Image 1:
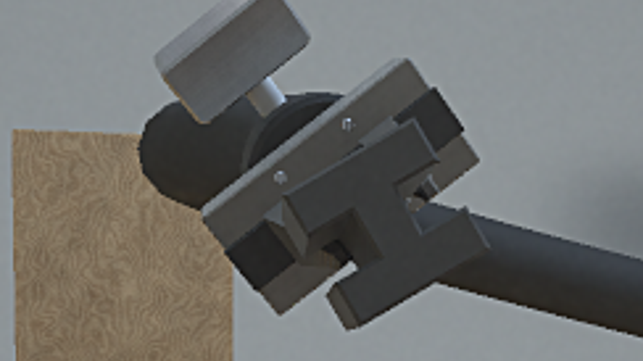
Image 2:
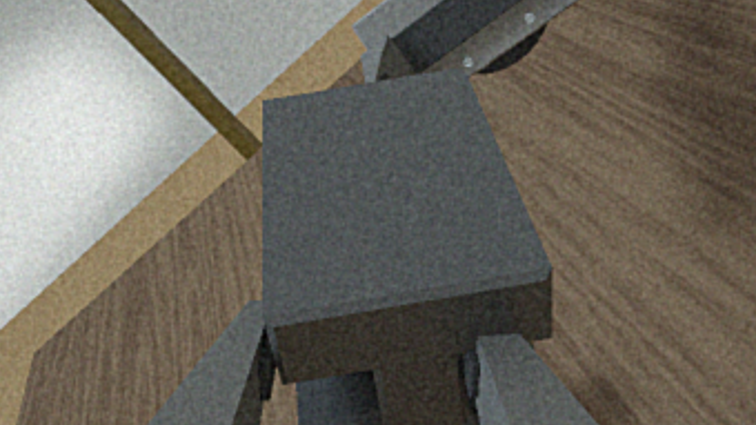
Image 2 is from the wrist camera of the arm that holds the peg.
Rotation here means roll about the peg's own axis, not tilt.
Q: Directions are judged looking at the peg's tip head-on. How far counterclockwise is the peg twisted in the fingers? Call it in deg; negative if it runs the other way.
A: -7
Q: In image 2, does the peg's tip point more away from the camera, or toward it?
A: Away
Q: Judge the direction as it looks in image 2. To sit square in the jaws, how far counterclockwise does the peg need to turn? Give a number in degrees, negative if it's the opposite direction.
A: -7
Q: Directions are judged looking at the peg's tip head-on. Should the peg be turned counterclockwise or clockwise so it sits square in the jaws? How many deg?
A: Counterclockwise, 7°
